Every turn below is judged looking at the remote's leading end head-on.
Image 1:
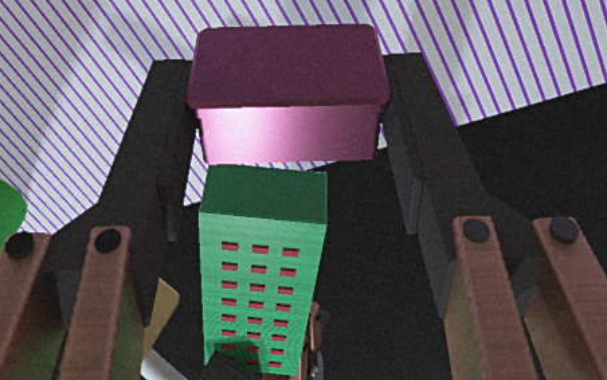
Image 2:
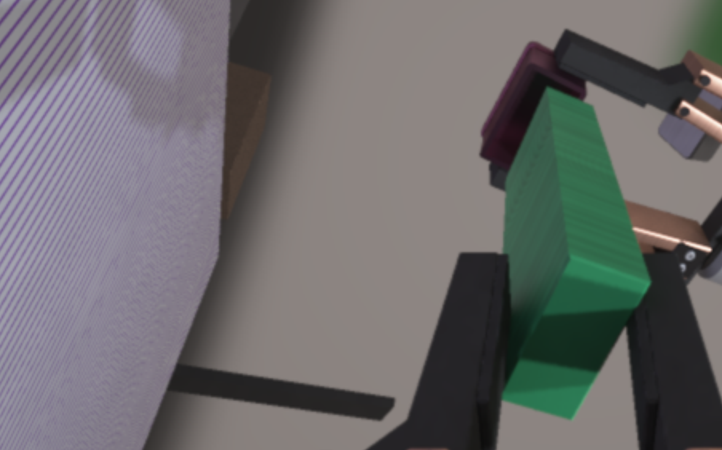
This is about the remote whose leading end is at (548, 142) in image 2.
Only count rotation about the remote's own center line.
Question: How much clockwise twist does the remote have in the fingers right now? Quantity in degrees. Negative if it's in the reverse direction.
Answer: -24

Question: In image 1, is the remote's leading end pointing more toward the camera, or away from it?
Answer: toward
